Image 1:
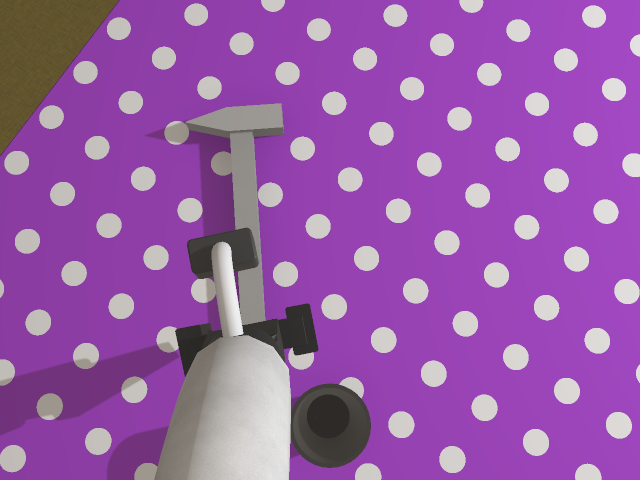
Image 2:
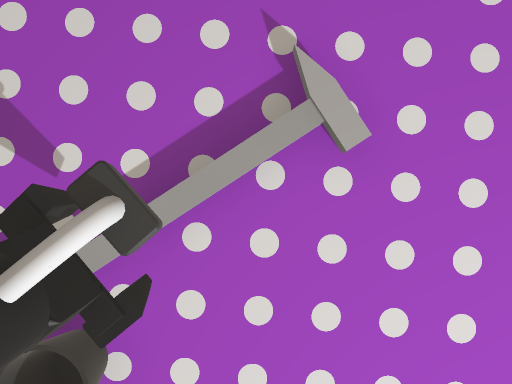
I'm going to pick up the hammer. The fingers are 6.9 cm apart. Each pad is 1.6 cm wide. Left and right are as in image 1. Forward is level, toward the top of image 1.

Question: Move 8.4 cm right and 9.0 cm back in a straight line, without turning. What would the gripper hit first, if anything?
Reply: The cup
